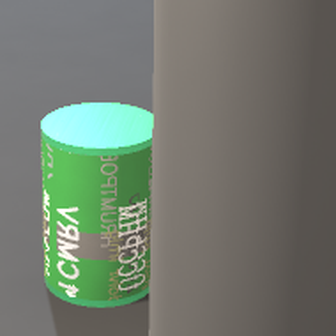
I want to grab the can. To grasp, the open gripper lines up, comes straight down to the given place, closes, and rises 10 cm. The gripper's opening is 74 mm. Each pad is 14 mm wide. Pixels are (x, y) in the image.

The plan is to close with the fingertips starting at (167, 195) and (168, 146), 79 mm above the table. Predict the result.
It slips out as the fingers close.
